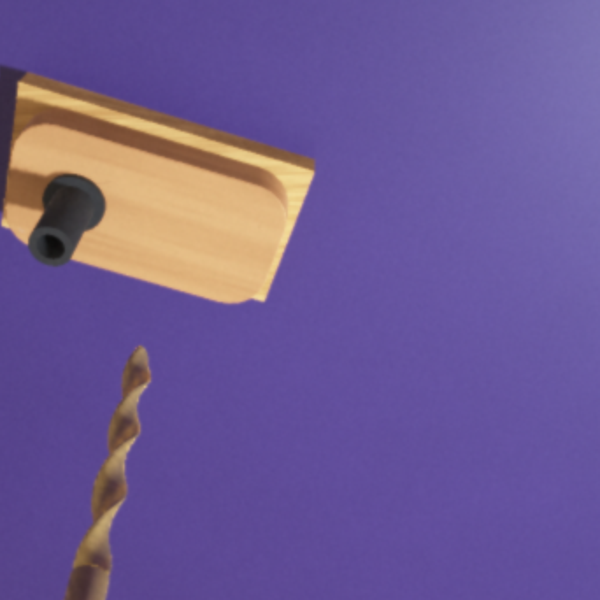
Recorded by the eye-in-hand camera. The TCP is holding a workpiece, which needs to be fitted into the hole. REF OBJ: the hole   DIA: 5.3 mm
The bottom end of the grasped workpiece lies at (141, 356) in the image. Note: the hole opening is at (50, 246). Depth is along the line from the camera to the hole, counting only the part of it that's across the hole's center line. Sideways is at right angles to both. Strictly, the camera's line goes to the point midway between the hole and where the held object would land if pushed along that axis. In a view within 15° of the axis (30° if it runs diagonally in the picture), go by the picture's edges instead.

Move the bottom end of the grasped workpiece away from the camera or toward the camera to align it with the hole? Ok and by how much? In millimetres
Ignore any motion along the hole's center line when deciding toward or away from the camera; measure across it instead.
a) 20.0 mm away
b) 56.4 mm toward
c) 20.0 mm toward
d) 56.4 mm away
a
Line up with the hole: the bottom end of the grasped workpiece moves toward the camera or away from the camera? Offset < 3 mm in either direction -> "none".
Away
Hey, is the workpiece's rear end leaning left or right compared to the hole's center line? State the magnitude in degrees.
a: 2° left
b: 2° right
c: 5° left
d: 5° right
b
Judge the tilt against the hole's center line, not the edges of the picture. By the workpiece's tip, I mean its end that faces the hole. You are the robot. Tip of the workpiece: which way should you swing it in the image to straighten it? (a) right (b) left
a
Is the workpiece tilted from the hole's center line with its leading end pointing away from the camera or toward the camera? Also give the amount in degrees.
Away, 2°
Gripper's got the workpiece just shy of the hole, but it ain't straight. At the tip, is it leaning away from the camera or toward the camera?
Away
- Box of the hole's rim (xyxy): [36, 234, 64, 259]
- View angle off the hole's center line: 37°
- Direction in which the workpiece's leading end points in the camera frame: [0.06, -0.55, 0.83]
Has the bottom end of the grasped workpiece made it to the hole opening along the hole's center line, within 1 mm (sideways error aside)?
No
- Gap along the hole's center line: 40.2 mm
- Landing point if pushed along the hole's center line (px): (187, 203)
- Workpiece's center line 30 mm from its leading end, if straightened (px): (80, 560)
